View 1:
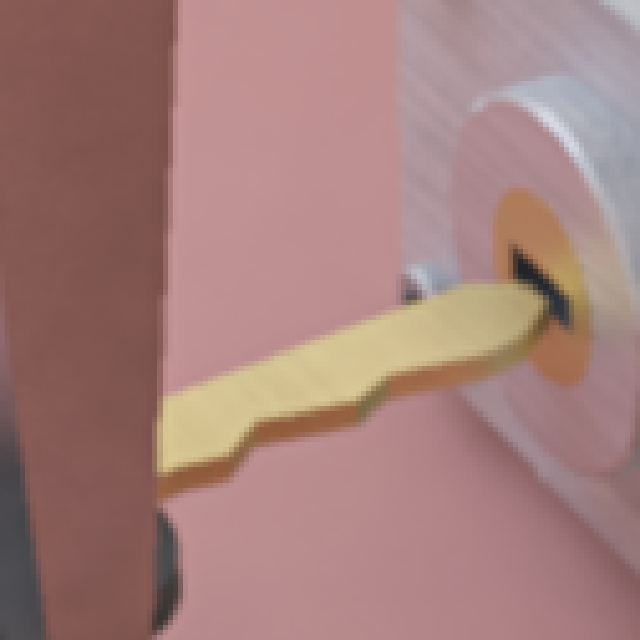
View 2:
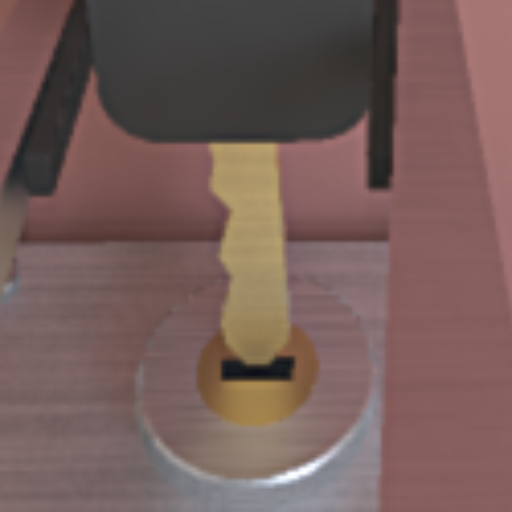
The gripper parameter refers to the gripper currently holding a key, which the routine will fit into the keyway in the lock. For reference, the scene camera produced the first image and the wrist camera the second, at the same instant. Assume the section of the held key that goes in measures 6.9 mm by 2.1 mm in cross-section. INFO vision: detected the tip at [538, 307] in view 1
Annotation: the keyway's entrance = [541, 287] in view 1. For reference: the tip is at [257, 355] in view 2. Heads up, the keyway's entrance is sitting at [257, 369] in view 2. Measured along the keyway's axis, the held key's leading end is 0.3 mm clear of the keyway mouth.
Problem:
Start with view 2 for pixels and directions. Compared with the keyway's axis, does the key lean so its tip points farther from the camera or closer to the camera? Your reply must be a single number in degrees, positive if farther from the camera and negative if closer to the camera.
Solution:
-3

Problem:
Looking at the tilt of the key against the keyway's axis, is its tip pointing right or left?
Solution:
Right

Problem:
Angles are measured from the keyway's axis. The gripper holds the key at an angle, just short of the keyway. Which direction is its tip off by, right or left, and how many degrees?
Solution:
Right, 3 degrees

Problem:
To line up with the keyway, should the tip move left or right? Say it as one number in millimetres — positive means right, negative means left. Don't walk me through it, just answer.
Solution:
0.0

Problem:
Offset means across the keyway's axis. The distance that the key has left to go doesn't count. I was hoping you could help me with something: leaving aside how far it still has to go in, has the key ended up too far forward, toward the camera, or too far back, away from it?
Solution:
back

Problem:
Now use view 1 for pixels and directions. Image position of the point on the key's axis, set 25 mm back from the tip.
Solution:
[185, 444]

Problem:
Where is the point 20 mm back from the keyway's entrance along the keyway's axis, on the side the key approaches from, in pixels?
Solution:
[250, 372]

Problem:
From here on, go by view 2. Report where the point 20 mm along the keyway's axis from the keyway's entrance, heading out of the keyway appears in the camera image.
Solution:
[258, 230]

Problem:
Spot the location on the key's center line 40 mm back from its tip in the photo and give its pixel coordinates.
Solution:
[235, 49]

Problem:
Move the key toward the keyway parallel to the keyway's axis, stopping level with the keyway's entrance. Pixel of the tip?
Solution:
[257, 357]

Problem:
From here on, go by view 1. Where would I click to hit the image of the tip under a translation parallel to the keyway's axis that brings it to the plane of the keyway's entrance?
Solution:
[542, 306]

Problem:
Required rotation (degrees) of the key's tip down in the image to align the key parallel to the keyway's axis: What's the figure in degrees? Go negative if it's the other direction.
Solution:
4

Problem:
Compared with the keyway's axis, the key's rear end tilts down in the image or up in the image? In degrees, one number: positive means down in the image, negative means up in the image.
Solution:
4
